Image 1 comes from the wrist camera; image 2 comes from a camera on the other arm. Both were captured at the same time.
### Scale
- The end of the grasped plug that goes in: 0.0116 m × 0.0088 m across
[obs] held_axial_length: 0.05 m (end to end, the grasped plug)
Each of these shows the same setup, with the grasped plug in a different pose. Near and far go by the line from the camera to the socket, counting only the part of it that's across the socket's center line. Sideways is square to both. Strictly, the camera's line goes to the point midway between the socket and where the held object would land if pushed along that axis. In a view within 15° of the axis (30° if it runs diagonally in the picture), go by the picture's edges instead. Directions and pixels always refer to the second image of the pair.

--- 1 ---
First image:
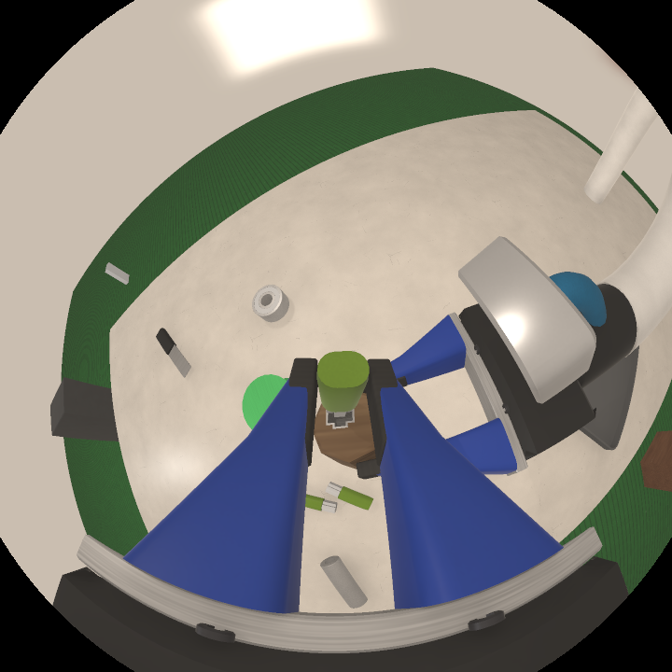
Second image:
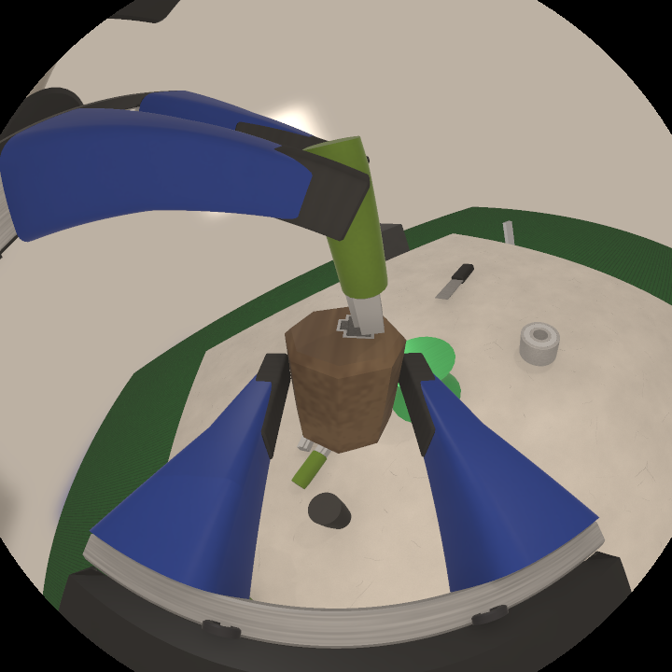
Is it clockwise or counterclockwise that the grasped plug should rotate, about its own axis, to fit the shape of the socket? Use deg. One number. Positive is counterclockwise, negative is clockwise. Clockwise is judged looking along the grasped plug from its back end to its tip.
-0.9
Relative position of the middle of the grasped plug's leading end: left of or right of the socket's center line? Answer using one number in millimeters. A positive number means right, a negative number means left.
4
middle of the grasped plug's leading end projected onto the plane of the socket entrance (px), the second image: (371, 326)

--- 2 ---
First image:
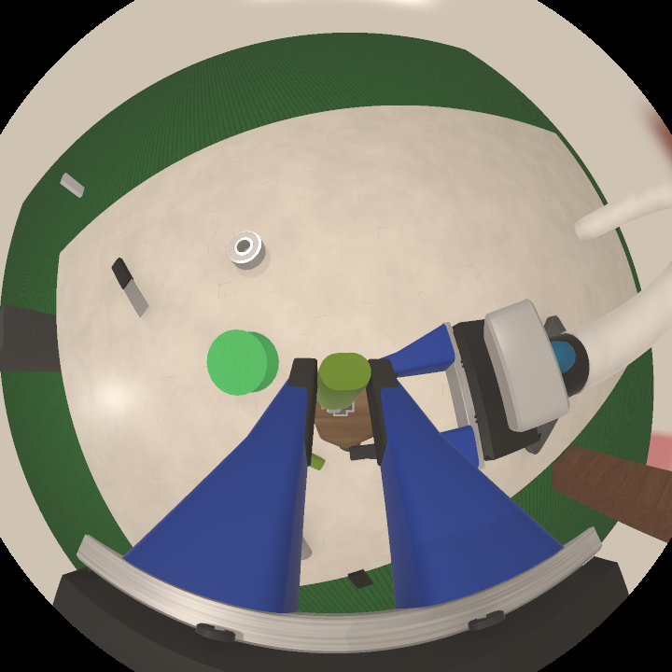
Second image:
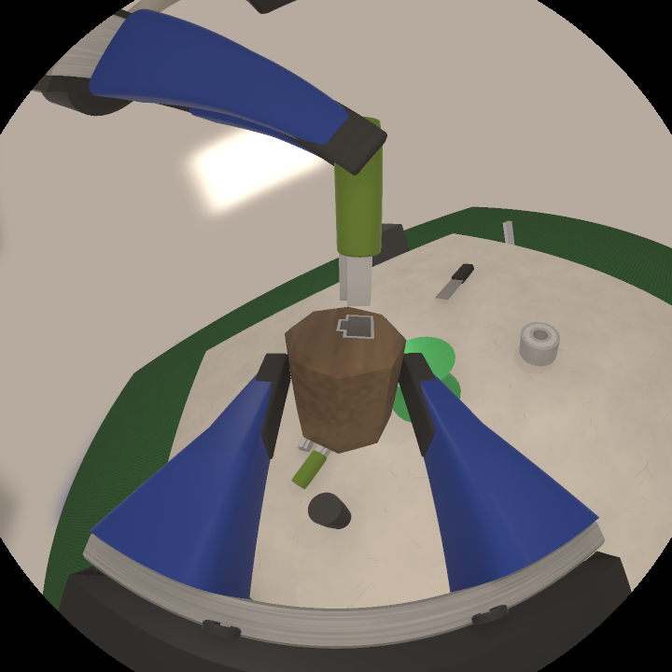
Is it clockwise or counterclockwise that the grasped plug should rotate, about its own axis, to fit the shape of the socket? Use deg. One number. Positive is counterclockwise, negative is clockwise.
-4.3
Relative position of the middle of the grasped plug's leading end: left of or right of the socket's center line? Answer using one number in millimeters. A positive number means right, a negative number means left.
-1
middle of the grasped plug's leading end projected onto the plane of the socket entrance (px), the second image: (357, 320)

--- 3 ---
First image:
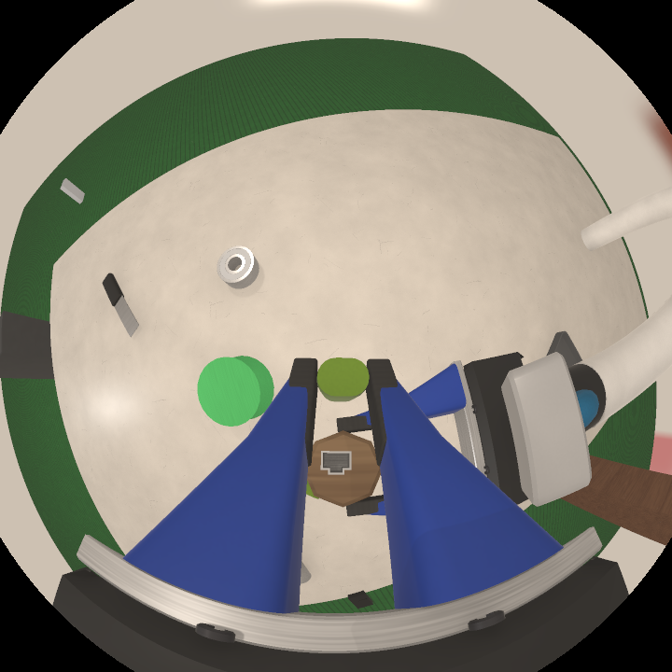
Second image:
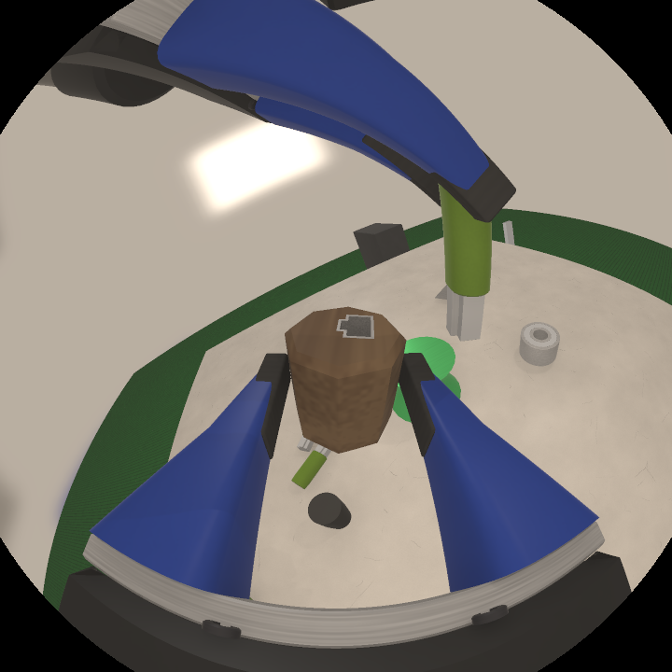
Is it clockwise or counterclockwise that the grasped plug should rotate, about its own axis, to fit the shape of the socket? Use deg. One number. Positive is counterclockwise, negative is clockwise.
0.0
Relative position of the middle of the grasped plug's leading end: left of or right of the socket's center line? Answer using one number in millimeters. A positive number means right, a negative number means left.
33
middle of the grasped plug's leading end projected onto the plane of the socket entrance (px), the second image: (463, 333)

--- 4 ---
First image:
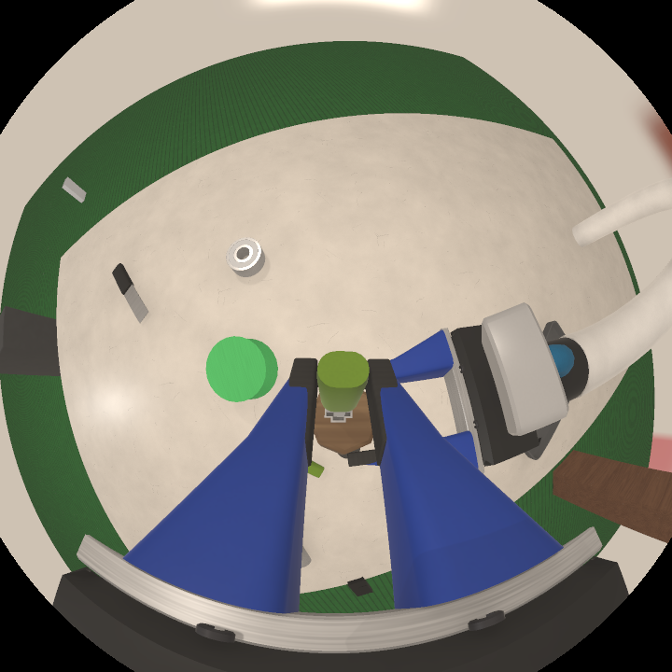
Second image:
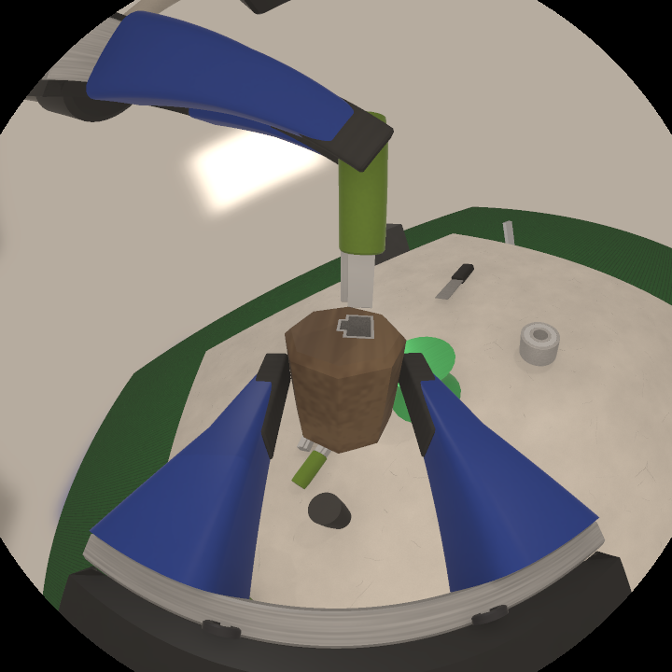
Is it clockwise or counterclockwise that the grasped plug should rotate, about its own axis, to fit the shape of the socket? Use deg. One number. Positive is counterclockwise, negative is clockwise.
0.0
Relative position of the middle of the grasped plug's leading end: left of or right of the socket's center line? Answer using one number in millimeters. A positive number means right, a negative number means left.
0
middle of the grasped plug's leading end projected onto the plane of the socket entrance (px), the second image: (359, 325)

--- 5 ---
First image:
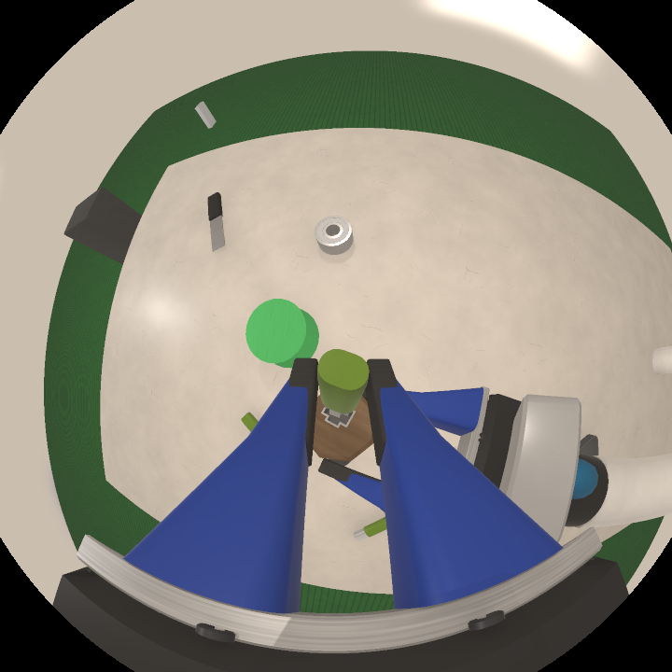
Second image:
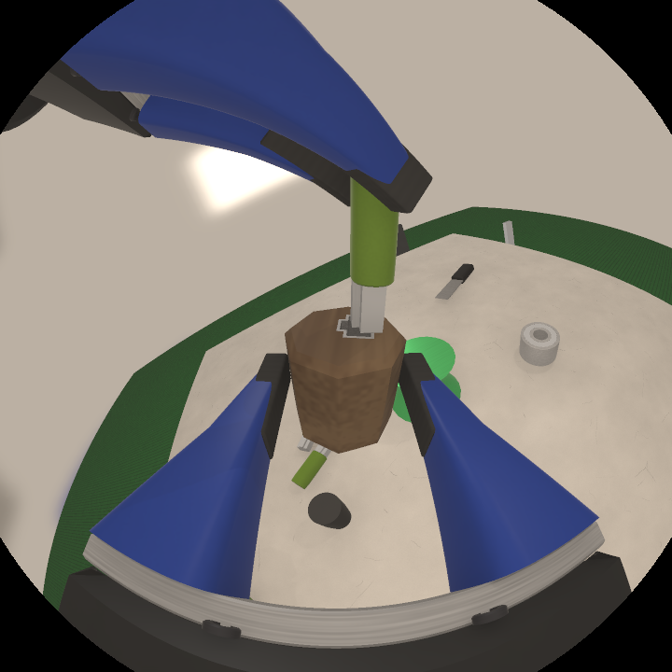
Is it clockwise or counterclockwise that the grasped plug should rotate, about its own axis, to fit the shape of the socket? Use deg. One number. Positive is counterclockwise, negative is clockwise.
-8.4
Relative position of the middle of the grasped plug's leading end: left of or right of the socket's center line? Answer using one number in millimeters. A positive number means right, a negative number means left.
3
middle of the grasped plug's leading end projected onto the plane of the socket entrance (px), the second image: (368, 324)

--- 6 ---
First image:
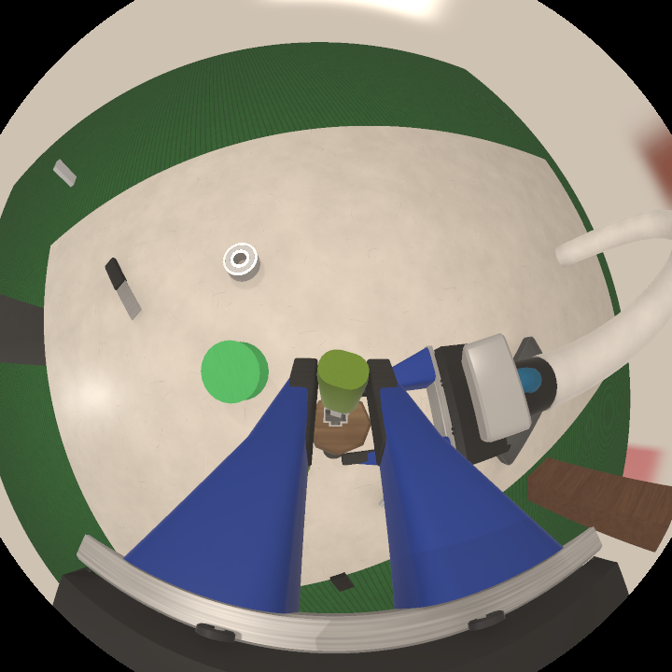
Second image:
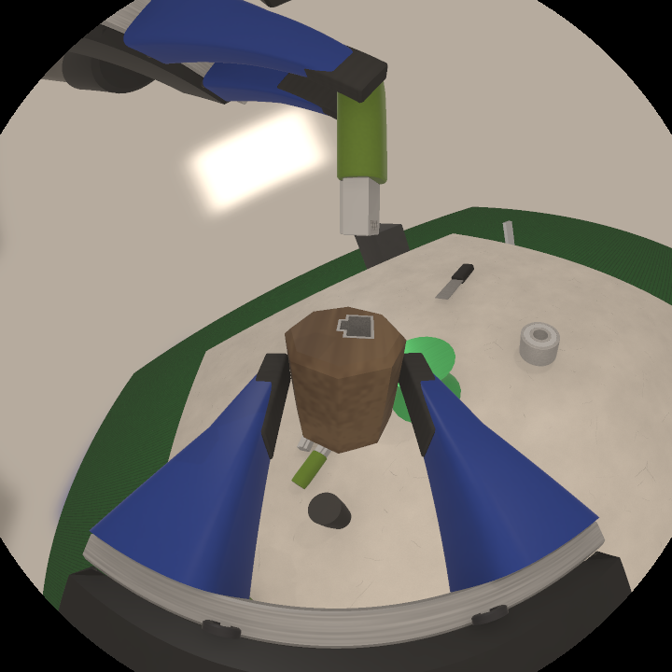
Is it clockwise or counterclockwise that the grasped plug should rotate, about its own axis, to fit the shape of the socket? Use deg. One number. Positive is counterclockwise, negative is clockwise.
16.7
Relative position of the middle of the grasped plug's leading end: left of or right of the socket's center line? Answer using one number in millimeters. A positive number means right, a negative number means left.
0
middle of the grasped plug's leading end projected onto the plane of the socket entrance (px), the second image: (359, 323)
